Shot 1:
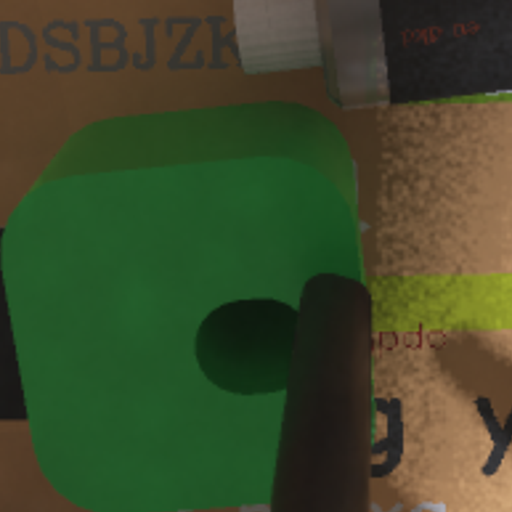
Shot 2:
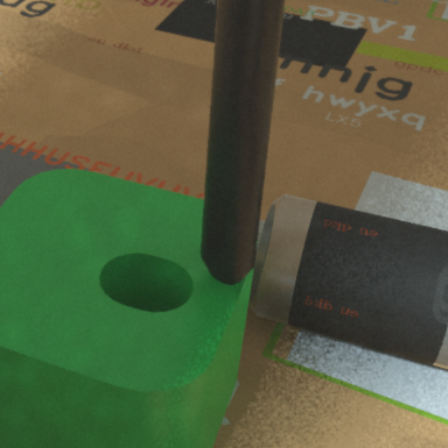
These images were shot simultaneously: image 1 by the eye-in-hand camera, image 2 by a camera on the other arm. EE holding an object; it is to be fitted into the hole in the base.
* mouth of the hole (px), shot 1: x=254, y=347
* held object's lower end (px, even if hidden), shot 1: x=337, y=291
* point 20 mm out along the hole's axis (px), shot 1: x=245, y=404
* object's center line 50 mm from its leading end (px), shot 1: x=324, y=450
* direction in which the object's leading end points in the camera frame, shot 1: [0.06, -0.29, 0.96]
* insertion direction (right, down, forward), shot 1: [0.04, -0.28, 0.96]
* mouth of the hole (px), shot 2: x=146, y=281
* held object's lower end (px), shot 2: x=225, y=274
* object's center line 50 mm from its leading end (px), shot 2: x=248, y=28
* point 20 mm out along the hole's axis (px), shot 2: x=151, y=194
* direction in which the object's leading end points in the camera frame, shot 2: [0.06, 0.83, 0.56]
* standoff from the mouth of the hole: 0.000 m
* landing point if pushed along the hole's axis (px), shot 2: x=225, y=275
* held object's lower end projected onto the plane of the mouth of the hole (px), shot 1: x=337, y=290
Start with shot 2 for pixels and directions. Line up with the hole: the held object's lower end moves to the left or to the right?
left
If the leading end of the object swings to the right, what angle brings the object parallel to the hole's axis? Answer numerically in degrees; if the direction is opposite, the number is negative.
-2
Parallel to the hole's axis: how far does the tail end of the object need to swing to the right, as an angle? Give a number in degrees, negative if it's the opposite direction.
2
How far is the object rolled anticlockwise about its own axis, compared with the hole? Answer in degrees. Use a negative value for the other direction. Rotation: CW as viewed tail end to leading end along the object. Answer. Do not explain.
-22
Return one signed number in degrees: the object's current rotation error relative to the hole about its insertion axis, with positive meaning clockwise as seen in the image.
22
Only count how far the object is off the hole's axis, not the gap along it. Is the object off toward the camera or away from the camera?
away from the camera
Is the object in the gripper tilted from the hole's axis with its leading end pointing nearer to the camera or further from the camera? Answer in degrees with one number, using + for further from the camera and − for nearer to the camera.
0
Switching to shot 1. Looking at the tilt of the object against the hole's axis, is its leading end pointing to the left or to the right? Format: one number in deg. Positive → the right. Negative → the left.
1
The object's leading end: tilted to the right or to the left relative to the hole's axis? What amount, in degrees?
right, 1°
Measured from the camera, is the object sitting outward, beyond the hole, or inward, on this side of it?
Inward
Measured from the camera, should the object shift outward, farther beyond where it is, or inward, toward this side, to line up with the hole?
Outward
